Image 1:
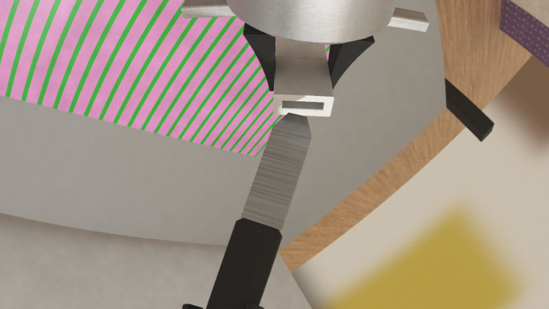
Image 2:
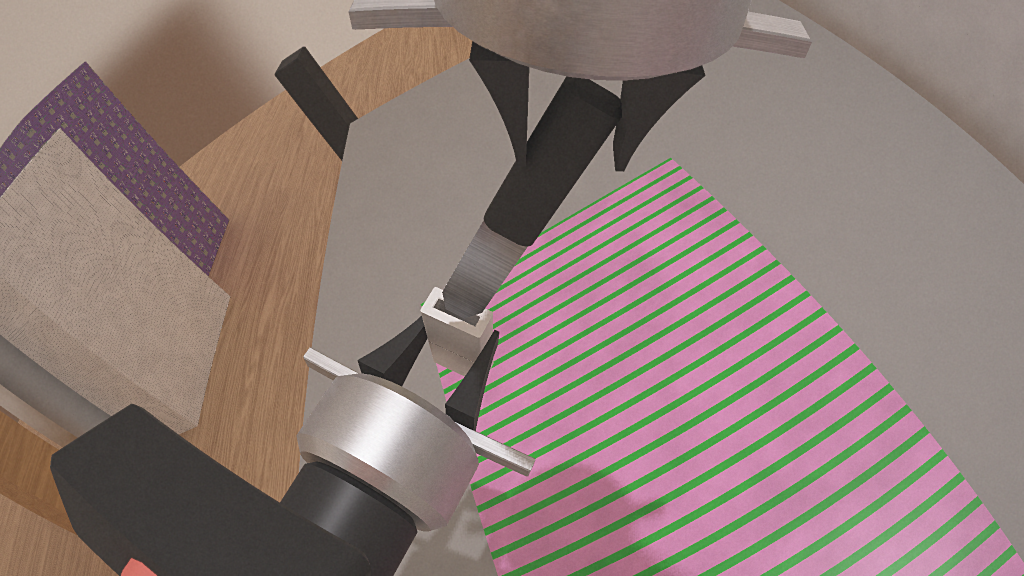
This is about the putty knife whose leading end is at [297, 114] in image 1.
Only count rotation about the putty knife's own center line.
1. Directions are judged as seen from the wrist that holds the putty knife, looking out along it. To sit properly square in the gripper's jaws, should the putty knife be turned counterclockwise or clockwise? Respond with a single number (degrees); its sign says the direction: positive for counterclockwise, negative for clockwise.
11.9
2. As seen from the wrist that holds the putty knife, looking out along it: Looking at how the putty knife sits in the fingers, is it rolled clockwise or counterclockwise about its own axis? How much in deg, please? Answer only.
clockwise, 11.9 degrees
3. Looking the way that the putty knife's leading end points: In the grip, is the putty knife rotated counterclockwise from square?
no
